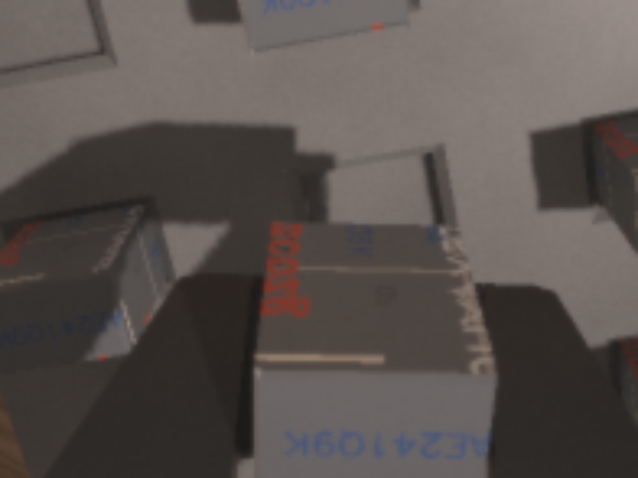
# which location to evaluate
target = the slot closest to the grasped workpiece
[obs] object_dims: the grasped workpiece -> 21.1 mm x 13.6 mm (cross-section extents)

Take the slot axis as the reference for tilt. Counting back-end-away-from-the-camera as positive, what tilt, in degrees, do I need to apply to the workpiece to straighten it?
-6 degrees
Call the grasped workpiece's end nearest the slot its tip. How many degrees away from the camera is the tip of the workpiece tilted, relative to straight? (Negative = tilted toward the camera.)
-6°
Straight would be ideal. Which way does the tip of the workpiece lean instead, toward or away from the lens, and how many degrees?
Toward the lens, 6°
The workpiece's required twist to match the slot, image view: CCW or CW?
CCW
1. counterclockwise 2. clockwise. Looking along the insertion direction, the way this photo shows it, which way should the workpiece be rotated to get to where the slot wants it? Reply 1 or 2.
1
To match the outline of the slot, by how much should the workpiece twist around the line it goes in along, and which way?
Anticlockwise, 13°.
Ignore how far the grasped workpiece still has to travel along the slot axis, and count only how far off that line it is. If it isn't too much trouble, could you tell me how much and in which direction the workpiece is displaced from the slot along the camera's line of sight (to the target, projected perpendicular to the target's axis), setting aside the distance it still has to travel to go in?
8.6 mm toward the camera
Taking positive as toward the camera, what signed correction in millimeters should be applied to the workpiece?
-8.6 mm
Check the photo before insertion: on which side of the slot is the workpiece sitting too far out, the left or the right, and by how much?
The left, 1.7 mm
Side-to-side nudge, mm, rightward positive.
1.7 mm
